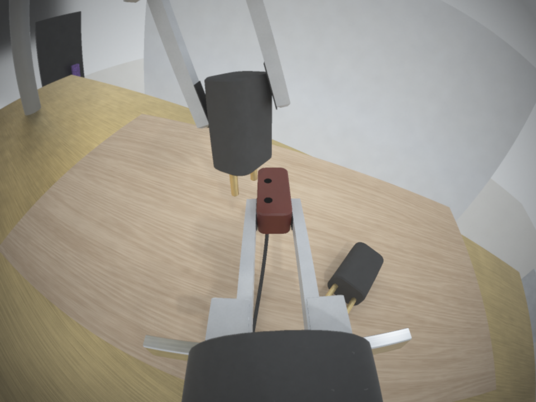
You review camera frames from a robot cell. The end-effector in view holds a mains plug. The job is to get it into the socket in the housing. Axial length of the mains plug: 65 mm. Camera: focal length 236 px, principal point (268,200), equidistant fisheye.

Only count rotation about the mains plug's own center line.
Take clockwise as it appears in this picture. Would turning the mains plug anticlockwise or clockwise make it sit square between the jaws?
Anticlockwise
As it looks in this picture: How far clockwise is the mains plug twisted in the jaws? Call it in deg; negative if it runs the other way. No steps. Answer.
29
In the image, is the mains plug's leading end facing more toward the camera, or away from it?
Away
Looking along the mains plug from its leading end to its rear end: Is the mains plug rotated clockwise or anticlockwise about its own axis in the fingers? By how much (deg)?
Anticlockwise, 29°
